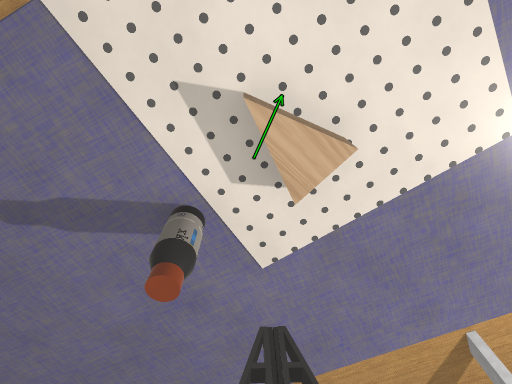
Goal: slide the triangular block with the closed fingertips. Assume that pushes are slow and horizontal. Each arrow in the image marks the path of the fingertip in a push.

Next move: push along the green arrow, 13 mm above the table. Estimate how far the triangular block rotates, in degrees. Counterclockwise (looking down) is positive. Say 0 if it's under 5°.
-39
